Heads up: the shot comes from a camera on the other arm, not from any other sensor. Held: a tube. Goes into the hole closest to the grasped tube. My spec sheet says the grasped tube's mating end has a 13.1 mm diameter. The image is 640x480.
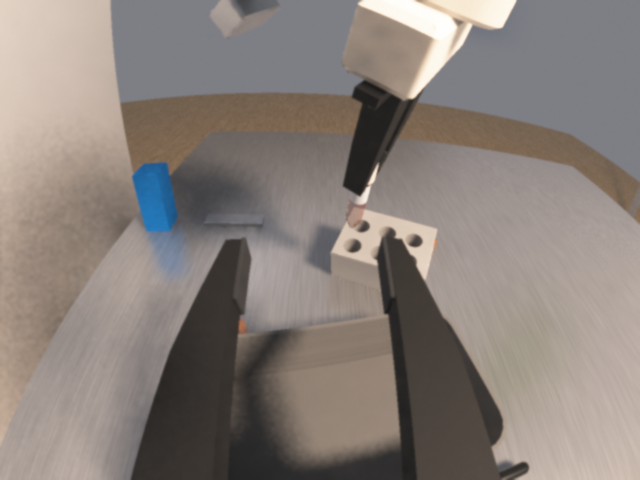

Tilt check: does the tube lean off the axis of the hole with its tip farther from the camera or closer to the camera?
Farther
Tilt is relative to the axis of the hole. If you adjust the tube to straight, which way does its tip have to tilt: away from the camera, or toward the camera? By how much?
Toward the camera, 4 degrees
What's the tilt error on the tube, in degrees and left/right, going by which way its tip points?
7° left
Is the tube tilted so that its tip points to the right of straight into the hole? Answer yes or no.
no
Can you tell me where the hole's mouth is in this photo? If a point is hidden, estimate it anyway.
[352, 245]
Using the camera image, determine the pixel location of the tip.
[351, 227]
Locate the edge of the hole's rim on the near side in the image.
[352, 252]
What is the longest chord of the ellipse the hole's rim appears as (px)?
19 px
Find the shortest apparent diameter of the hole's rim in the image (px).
14 px
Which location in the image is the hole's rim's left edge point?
[342, 245]
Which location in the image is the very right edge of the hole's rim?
[361, 245]
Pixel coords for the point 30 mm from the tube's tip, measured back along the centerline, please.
[357, 202]
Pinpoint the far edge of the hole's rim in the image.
[352, 238]
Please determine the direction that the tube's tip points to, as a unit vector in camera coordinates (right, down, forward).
[-0.08, 0.60, 0.80]
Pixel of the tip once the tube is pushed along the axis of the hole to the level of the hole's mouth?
[350, 246]
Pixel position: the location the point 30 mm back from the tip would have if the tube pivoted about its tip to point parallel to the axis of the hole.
[352, 200]
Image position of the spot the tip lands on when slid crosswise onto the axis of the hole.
[353, 226]
